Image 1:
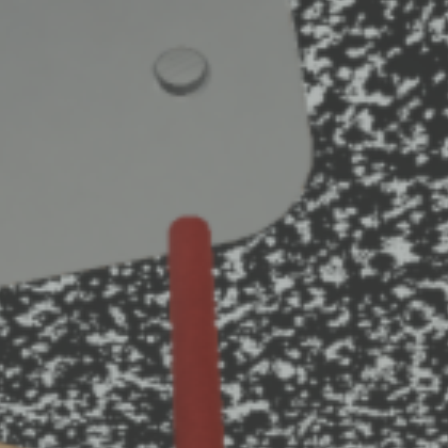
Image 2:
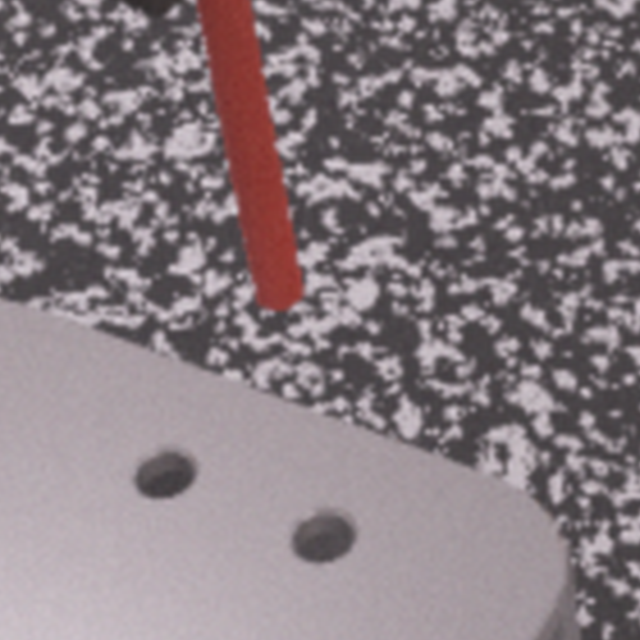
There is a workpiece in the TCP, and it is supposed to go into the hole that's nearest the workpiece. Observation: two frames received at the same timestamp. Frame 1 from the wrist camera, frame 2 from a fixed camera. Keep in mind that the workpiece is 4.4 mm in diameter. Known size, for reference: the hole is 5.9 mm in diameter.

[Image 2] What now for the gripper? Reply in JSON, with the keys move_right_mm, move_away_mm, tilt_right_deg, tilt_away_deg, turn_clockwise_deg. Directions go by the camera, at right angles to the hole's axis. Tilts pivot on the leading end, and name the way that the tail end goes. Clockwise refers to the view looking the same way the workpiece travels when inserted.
{"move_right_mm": -0.3, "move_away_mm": 0.4, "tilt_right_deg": 0, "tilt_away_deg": 0, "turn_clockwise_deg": 0}

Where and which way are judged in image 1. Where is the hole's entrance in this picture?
(181, 74)

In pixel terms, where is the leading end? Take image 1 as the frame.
(189, 232)

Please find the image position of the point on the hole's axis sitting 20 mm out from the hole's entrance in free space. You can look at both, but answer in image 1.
(185, 163)

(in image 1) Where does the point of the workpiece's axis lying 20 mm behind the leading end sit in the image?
(194, 349)

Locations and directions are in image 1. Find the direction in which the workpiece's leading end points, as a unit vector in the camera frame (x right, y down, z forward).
[0.03, -0.68, 0.73]

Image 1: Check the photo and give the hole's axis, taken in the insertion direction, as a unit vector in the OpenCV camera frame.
[0.03, -0.68, 0.73]

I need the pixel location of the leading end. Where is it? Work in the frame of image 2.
(279, 294)

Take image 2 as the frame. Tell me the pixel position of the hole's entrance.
(322, 534)

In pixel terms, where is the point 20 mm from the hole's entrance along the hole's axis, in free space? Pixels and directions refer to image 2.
(294, 392)

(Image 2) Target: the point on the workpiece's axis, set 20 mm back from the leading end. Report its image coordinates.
(247, 129)

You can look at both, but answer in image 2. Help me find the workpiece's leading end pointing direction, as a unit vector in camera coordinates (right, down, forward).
[0.12, 0.80, 0.58]

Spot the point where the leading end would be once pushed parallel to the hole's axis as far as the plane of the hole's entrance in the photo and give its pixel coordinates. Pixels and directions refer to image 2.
(326, 536)

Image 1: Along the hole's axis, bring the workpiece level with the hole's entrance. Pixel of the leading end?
(181, 78)
